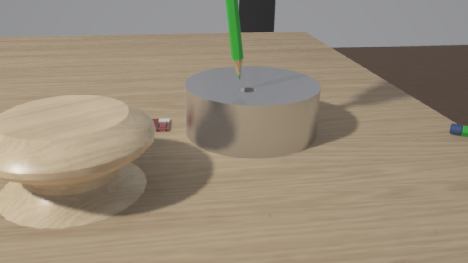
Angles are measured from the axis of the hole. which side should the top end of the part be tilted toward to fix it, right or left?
right
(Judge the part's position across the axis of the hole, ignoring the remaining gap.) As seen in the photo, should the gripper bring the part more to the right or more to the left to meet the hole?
It should bring it more to the right.
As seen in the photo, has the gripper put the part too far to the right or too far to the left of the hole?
It has put it too far to the left.
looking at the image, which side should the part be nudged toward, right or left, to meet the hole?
right
